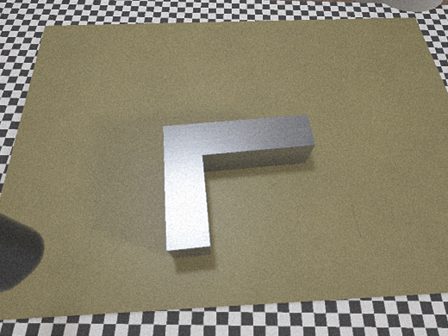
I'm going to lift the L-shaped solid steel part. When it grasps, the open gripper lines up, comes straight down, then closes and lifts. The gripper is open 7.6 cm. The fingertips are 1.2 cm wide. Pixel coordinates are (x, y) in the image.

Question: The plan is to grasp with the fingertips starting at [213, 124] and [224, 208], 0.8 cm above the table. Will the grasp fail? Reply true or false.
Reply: false
